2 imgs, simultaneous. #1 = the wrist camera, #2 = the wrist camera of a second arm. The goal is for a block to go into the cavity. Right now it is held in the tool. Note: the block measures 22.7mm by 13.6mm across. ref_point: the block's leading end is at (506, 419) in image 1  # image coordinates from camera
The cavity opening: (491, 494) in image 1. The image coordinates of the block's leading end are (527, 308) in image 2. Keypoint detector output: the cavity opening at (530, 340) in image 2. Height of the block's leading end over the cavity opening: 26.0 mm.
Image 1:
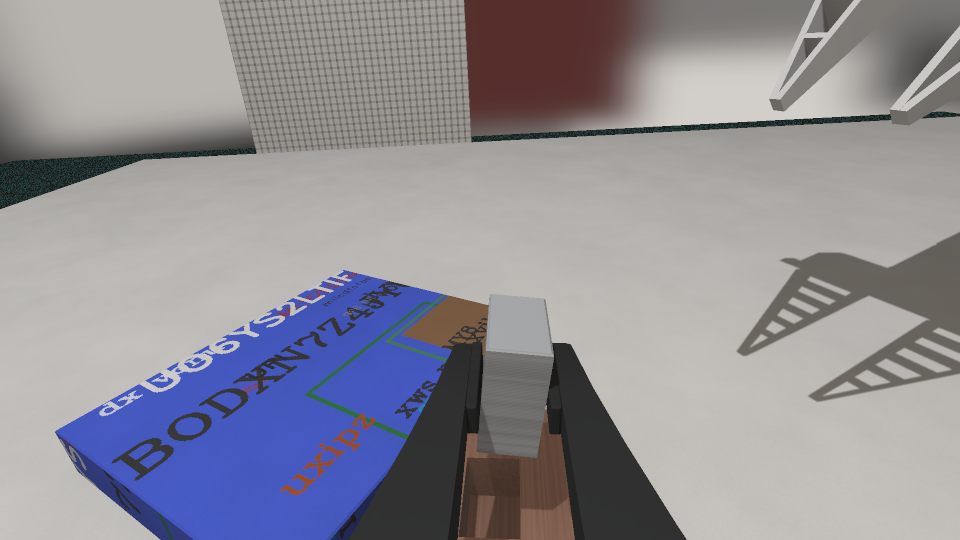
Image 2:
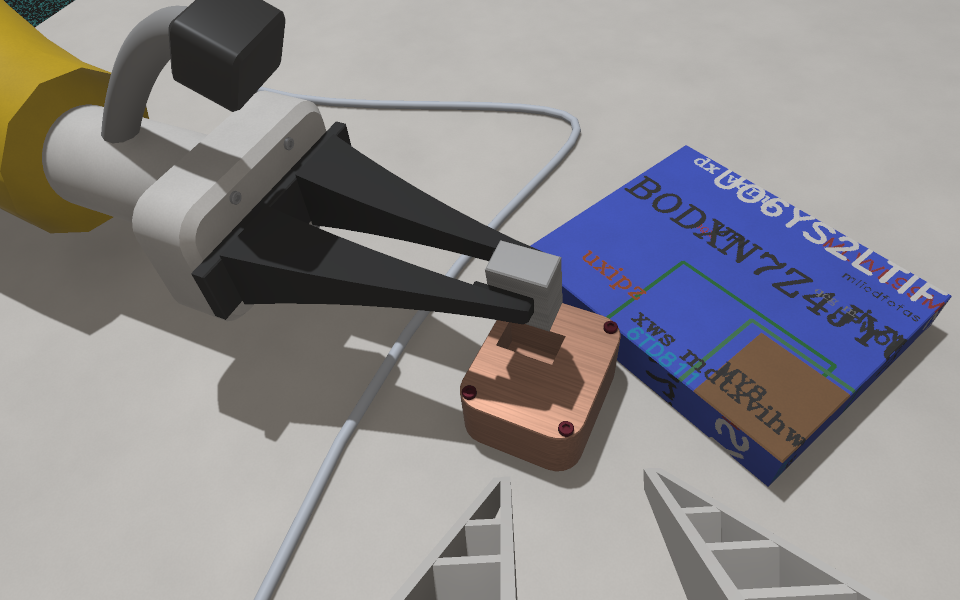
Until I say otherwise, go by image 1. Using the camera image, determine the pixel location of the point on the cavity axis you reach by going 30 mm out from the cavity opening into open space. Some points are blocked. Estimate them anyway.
(487, 408)
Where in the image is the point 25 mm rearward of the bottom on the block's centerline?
(517, 335)
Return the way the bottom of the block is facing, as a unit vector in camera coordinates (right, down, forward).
[-0.07, 0.90, 0.43]
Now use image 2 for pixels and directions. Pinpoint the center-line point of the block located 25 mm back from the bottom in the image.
(523, 269)
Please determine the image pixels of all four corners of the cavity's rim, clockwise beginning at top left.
(511, 318), (565, 336), (551, 364), (495, 345)
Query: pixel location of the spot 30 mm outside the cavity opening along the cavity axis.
(530, 293)
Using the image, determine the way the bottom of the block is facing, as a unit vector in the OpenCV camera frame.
[0.11, 0.56, 0.82]
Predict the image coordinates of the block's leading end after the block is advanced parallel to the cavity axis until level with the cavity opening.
(528, 349)
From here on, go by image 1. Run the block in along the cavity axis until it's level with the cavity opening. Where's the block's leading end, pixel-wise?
(508, 493)
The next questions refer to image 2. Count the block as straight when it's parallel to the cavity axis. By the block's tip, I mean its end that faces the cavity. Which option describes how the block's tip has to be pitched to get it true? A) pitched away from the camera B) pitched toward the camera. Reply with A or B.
B
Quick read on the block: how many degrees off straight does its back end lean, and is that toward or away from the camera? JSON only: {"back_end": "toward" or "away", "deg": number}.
{"back_end": "toward", "deg": 6}
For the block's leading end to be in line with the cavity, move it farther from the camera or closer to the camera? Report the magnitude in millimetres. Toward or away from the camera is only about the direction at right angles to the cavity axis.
farther, 4 mm
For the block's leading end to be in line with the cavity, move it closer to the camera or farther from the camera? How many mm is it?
farther, 4 mm
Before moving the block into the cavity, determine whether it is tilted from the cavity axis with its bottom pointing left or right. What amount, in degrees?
right, 3°
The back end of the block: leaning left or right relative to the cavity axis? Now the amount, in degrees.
left, 3°
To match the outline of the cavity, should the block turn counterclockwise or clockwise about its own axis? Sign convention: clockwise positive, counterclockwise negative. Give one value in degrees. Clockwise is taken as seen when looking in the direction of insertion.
1
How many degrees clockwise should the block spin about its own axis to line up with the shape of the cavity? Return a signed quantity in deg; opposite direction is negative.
1
